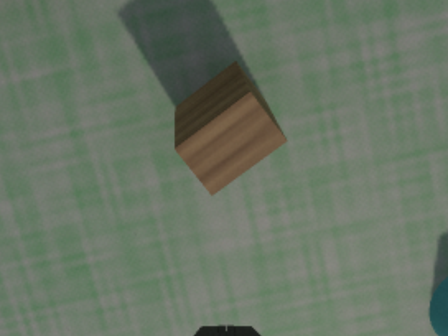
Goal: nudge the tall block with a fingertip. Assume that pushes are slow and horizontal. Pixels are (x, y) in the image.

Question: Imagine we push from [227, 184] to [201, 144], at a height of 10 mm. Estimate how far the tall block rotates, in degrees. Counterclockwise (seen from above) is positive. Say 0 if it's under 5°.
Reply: -13
